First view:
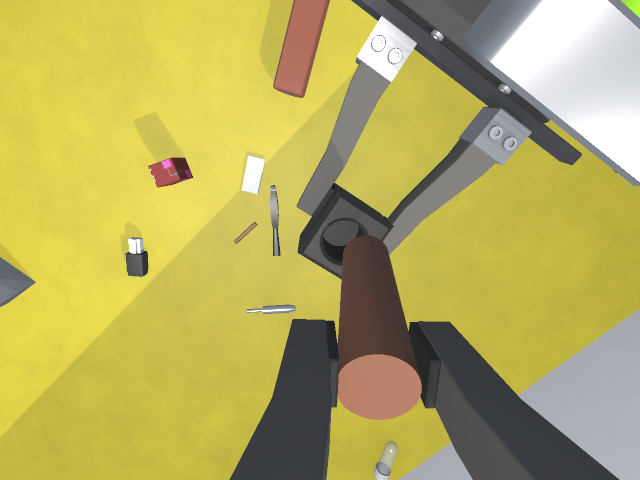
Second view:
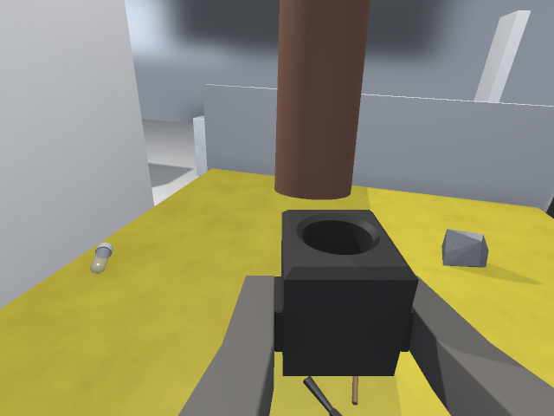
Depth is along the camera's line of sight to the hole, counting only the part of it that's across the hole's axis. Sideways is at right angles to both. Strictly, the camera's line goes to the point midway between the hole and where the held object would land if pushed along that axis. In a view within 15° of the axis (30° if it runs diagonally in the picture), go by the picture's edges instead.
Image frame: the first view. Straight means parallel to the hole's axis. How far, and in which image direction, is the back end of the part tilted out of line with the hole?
8° to the left
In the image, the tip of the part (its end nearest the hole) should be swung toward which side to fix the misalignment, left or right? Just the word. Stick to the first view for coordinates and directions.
left
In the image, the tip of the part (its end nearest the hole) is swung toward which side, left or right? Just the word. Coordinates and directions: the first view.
right
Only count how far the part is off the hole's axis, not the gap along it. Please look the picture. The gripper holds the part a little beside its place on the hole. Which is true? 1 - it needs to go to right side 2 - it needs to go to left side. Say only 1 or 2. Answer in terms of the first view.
2
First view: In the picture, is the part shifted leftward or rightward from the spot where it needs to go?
It's shifted rightward.
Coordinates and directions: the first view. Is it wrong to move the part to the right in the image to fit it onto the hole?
Yes
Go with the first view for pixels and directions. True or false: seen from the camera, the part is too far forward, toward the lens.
False
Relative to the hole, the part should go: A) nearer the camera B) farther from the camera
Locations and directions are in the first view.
A
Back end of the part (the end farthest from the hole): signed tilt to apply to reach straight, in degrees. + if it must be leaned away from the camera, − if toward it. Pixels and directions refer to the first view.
-4°
